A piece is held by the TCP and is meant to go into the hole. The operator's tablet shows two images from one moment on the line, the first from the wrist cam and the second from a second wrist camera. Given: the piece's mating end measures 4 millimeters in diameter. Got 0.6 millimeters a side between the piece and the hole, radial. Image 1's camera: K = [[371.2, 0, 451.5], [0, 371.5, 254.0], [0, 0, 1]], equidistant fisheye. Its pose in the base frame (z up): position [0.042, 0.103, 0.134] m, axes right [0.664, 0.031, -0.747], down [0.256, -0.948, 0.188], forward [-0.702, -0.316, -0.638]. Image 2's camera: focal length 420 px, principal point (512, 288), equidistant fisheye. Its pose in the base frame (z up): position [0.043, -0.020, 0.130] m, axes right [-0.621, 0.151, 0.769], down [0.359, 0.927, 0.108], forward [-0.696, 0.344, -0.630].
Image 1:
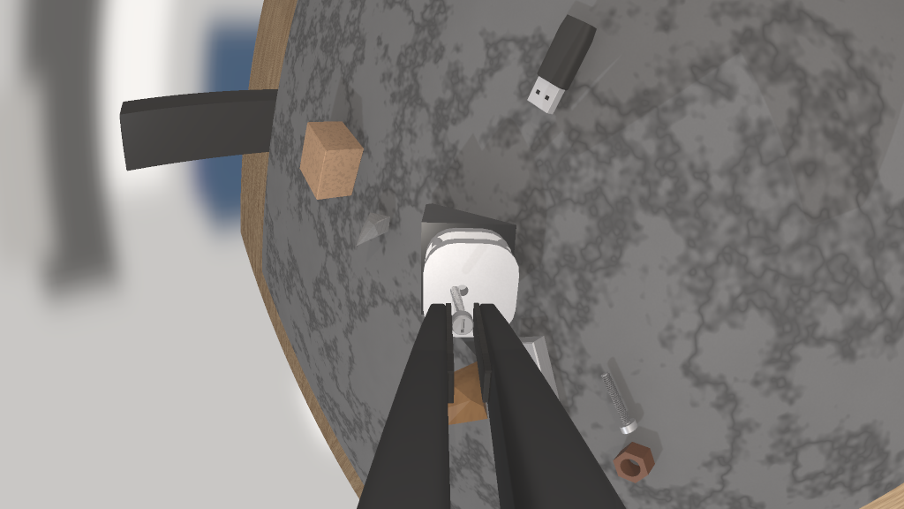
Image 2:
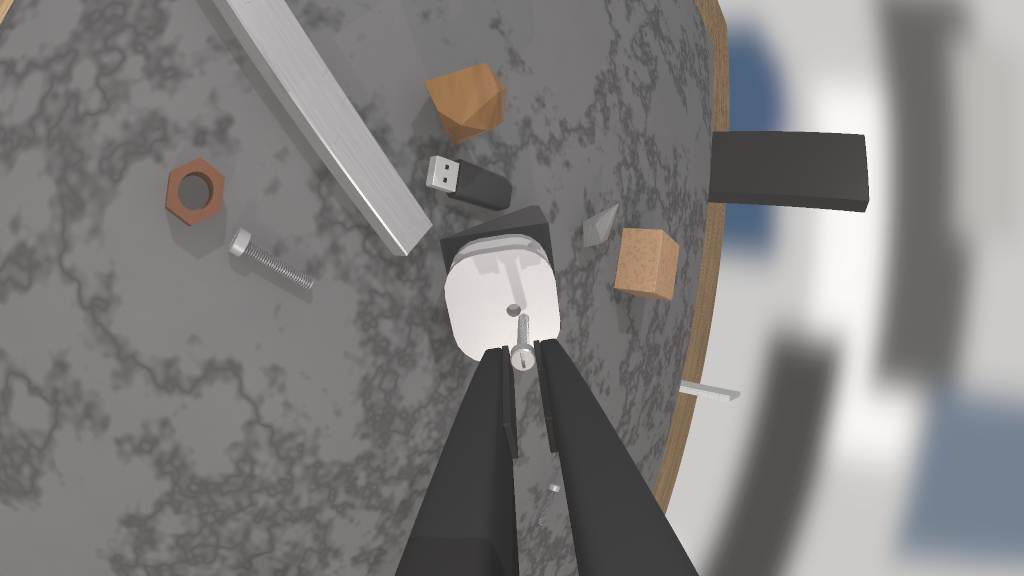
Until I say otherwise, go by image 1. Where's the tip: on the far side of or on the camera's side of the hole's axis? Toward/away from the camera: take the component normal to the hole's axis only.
camera's side
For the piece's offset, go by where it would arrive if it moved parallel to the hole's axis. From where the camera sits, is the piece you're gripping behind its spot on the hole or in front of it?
In front
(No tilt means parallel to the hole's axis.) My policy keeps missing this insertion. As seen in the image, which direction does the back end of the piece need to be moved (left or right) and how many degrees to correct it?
Left, 3.4 degrees
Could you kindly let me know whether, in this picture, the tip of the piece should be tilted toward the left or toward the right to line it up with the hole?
The tip should be tilted toward the right.
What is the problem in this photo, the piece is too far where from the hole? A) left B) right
A
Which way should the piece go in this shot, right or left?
It should go right.
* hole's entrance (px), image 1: (462, 290)
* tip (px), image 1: (454, 290)
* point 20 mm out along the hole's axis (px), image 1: (464, 312)
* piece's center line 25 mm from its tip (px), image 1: (461, 319)
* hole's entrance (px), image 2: (513, 310)
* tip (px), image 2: (523, 318)
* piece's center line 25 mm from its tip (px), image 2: (523, 353)
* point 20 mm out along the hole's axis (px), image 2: (515, 335)
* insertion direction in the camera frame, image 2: [-0.02, -0.34, 0.94]
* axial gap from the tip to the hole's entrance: 4.1 mm
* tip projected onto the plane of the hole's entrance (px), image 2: (523, 313)
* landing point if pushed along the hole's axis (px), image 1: (454, 286)
